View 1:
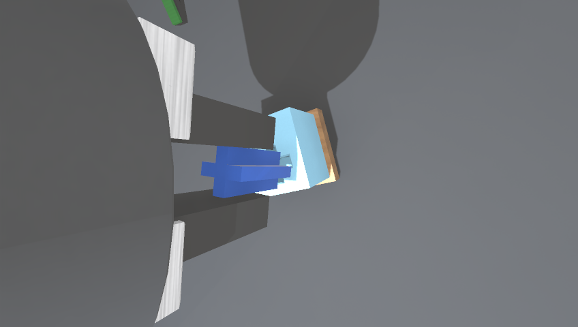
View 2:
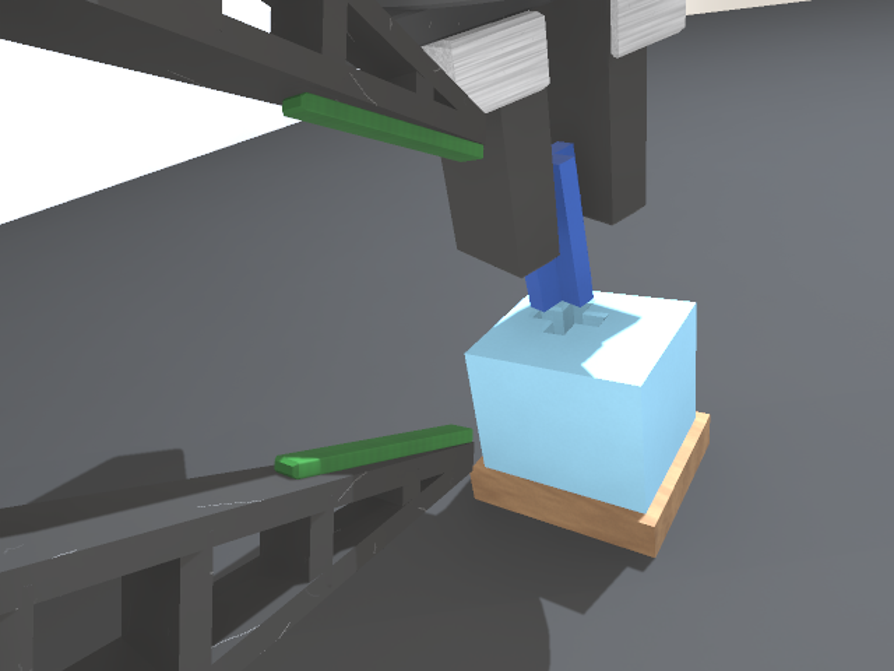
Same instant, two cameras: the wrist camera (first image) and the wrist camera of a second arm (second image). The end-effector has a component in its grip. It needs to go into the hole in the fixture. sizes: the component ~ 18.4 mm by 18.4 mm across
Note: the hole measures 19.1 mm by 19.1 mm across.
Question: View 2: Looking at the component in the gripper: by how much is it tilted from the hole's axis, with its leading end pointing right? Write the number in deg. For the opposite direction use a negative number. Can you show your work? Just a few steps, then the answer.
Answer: Leading end at (561, 293)
10 mm back along its center line: (556, 261)
If it were straight, that would be at (558, 259)
The difference has a component of 2.2 px left
At about 3.85 px/mm, that's 2.2 / 3.85 = 0.6 mm
Its back end leans asin(0.6 / 10) = 3° that way, so its leading end points right
So: 3
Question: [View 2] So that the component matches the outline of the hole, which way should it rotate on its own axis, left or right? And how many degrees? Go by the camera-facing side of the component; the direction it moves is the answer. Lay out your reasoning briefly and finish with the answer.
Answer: Across its leading end, its midline runs from (537, 309) to (584, 278)
Matched to the hole, that would run from (546, 311) to (575, 276)
So it's rolled about 19° left
So: right, 19 degrees
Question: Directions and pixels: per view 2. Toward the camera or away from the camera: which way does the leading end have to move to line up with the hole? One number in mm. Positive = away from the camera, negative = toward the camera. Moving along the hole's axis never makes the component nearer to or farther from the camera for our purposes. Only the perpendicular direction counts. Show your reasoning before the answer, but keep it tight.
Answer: View 2: leading end at (561, 293), hole at (567, 315)
View 1: leading end at (274, 169), hole at (274, 165)
Let g be the gap along the axis, d the offset away from view 2's camera, and s the offset to the right in view 2
s ≈ -1.1 mm
In view 2 it looks 6.0 mm out along the axis: 0.89 g + 0.46 d = 6.0
In view 1 it looks 2.3 mm across the axis (down is positive): 0.86 d + 0.51 s = 2.3
Solving: g = 5.0 mm, d = 3.3 mm
So: -3.3
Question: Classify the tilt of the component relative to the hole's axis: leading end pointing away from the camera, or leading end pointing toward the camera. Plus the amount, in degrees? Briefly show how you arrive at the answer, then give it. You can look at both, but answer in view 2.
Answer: Leading end at (561, 293)
10 mm back along its center line: (556, 261)
If it were straight, that would be at (558, 259)
The difference has a component of 1.3 px toward the camera
At about 1.48 px/mm, that's 1.3 / 1.48 = 0.9 mm
Its back end leans asin(0.9 / 10) = 5° that way, so its leading end points away from the camera
So: away, 5 degrees
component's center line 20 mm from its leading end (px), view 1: (251, 170)
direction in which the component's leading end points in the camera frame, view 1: [0.44, 0.01, 0.90]
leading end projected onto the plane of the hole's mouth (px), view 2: (563, 310)
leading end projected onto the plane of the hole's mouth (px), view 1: (279, 168)
